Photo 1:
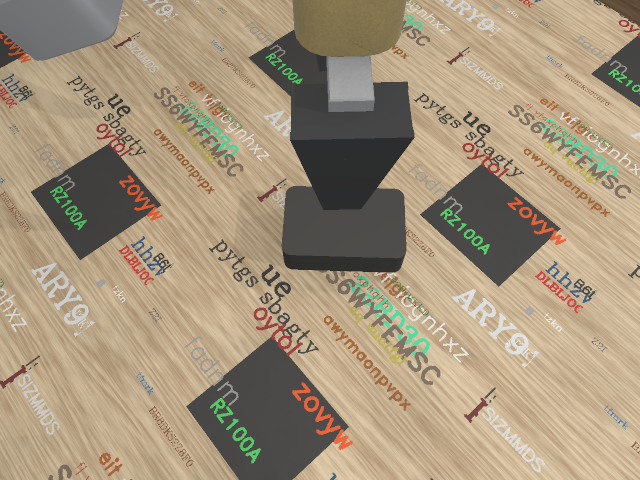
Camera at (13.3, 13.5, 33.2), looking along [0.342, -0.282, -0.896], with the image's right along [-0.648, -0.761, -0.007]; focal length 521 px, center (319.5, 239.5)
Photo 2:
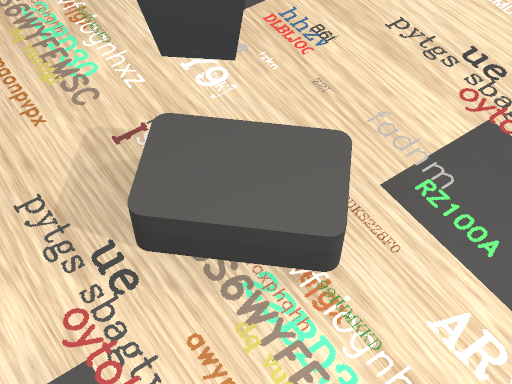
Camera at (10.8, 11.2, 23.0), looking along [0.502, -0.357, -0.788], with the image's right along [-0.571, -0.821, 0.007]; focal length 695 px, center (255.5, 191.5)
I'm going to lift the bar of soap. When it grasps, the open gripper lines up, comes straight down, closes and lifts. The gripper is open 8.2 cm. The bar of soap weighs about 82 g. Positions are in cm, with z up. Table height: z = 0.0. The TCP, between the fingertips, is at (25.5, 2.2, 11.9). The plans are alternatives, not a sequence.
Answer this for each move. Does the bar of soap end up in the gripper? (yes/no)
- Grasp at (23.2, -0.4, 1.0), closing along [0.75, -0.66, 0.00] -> yes
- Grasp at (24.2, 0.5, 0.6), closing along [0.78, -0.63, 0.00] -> yes
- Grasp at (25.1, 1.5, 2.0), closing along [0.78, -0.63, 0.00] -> yes
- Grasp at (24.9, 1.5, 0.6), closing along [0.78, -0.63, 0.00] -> yes
